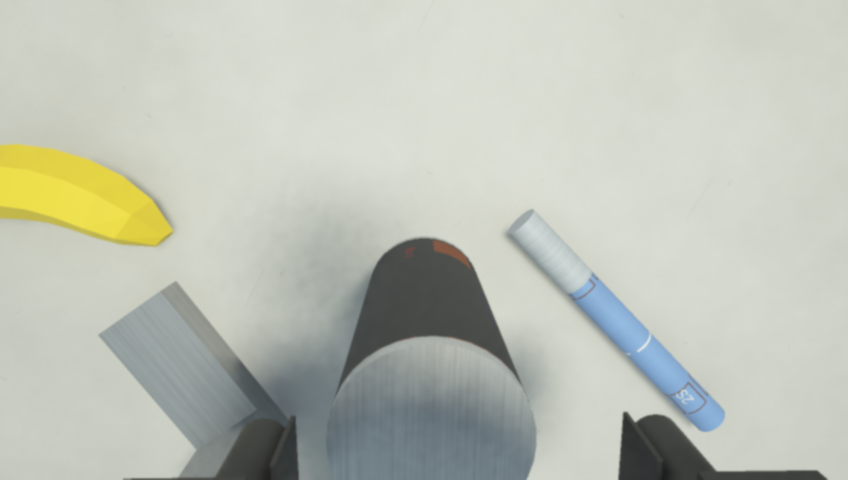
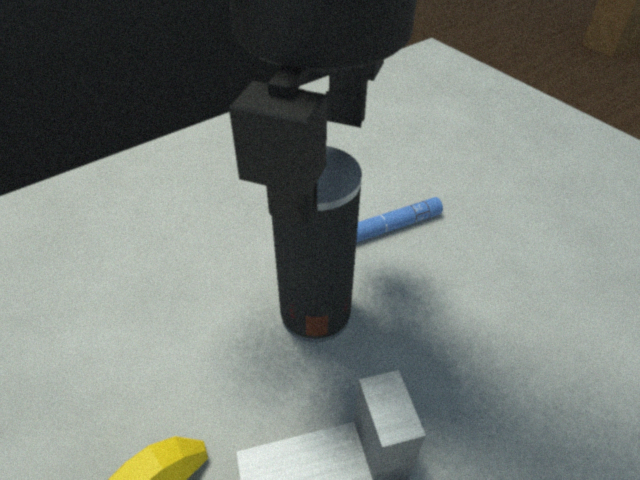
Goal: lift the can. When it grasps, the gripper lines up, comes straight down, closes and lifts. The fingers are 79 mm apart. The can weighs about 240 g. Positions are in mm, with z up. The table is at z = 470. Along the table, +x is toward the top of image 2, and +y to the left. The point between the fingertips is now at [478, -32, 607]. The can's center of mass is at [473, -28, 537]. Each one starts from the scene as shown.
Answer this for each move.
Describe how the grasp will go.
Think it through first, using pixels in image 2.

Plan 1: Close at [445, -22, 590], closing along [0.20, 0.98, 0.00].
Open fingertips: [234, 213] and [375, 234]
Their height above the table: 120 mm
Way in: clear.
The fingers overlap it by 14 mm from their tips.
They meet a corner or a slope.
That's too steep for friction to hold.
Answer: It slips out as the fingers close.

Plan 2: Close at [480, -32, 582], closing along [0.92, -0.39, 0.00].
Open fingertips: [293, 235] and [344, 156]
Their height above the table: 112 mm
Way in: clear.
The fingers overlap it by 22 mm from their tips.
Width at the pads: 53 mm
Once gripped, the pads press on it head-on.
Weight: about 240 g
Center of mass: [315, 252], 0 mm horizontally from the middle of where it's gripped
The pads can hold that.
Answer: It's held firmly, and lifts cleanly.

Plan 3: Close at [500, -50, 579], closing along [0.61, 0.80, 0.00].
Open fingertips: [300, 154] and [402, 202]
Their height above the table: 109 mm
Way in: clear.
The fingers overlap it by 25 mm from their tips.
They meet a corner or a slope.
That's too steep for friction to hold.
Answer: It slips out as the fingers close.

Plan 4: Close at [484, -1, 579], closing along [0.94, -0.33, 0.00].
Open fingertips: [243, 236] and [294, 156]
Their height above the table: 109 mm
Way in: clear.
The fingers overlap it by 25 mm from their tips.
They meet a corner or a slope.
That's too steep for friction to hold.
Answer: It slips out as the fingers close.

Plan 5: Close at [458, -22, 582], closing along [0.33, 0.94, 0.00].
Open fingertips: [242, 202] and [371, 233]
Their height above the table: 112 mm
Way in: clear.
The fingers overlap it by 22 mm from their tips.
Width at the pads: 51 mm
Once gripped, the pads press on it about 10° from head-on.
Weight: about 240 g
Center of mass: [315, 252], 16 mm horizontally from the middle of where it's gripped
The pads can hold that.
Answer: It's held firmly, and lifts cleanly.

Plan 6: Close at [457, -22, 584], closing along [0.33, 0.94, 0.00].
Open fingertips: [241, 202] and [370, 234]
Their height above the table: 114 mm
Way in: clear.
The fingers overlap it by 20 mm from their tips.
Width at the pads: 51 mm
Once gripped, the pads press on it about 15° from head-on.
Weight: about 240 g
Center of mass: [315, 252], 17 mm horizontally from the middle of where it's gripped
The pads can hold that.
Answer: It's held firmly, and lifts cleanly.
